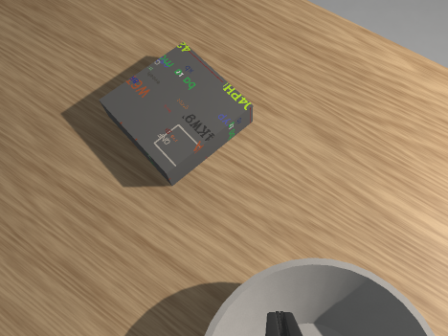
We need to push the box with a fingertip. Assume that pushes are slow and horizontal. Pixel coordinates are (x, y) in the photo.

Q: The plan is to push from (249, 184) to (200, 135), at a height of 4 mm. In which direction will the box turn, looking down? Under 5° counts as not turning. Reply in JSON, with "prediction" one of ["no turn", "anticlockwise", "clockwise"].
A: {"prediction": "no turn"}
